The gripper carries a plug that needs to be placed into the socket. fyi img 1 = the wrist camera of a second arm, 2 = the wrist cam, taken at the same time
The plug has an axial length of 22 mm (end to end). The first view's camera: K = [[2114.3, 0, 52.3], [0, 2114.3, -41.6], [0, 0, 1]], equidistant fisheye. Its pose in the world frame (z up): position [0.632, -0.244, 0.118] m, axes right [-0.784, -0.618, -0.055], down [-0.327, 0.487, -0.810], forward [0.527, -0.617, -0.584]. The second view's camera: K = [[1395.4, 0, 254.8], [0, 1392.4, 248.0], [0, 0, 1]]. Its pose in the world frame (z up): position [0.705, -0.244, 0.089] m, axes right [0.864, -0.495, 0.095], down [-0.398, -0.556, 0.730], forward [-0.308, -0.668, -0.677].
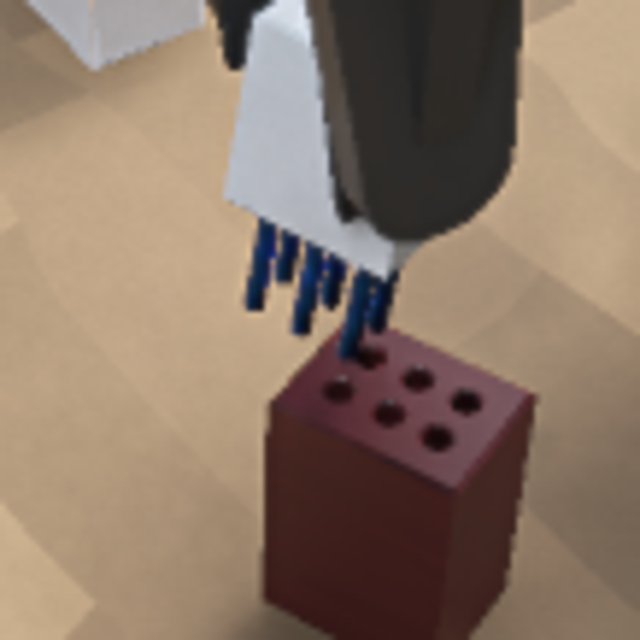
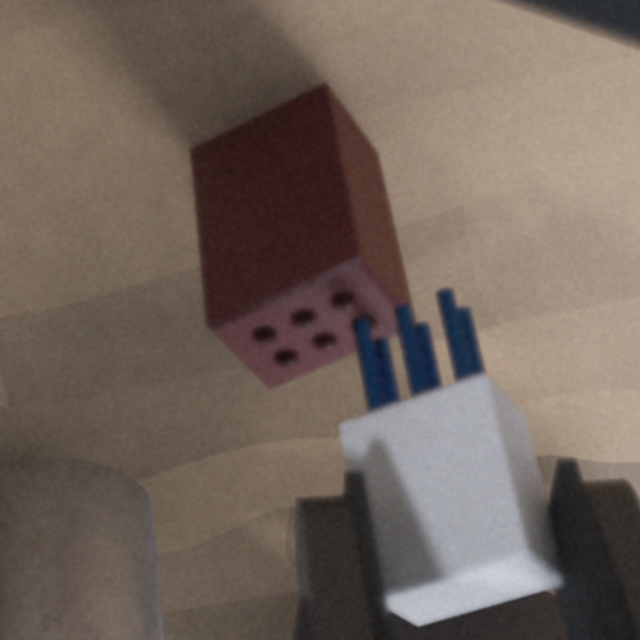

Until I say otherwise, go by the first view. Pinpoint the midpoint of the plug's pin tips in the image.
(314, 316)
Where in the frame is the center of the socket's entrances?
(403, 396)
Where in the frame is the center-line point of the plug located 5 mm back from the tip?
(327, 254)
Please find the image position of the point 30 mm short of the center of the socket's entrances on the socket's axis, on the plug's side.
(432, 8)
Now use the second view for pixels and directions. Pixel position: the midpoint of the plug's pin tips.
(411, 317)
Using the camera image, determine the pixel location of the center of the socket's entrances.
(313, 329)
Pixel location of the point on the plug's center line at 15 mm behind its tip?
(449, 499)
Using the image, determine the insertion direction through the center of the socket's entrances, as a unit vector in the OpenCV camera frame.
[-0.09, -0.73, 0.68]
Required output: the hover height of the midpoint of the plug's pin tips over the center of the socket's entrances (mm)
1.5
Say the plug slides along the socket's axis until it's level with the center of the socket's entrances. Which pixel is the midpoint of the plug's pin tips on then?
(408, 302)
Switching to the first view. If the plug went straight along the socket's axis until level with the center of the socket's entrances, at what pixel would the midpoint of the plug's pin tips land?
(314, 332)
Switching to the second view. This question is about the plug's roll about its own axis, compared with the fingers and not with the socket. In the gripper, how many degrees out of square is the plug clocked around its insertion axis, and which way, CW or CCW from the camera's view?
31° CCW
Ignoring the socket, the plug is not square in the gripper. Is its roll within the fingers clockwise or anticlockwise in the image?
Anticlockwise
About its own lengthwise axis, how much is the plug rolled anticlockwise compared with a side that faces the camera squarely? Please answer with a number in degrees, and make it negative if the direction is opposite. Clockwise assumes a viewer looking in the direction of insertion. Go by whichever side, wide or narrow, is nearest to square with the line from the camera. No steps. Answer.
18
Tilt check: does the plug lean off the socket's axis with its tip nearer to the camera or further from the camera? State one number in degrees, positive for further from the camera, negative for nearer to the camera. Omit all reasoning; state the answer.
-9
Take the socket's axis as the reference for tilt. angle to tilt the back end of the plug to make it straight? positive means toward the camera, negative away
+9°
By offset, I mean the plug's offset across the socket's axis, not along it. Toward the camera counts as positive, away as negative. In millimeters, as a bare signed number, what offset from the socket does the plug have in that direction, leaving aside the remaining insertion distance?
1.1
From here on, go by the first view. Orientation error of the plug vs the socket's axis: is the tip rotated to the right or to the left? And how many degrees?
7° left
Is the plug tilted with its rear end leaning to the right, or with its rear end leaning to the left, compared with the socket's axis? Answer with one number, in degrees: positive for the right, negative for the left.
7
